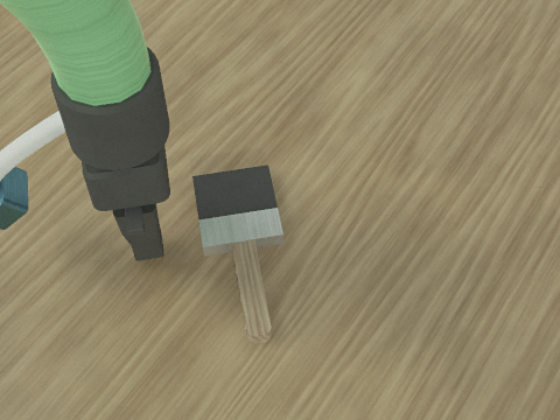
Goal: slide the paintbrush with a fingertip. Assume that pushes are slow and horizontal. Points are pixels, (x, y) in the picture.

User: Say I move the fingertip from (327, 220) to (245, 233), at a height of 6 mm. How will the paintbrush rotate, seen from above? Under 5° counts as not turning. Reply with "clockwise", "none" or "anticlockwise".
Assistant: none

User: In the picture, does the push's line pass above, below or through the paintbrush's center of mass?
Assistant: Through it

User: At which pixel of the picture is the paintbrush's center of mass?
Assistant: (241, 233)
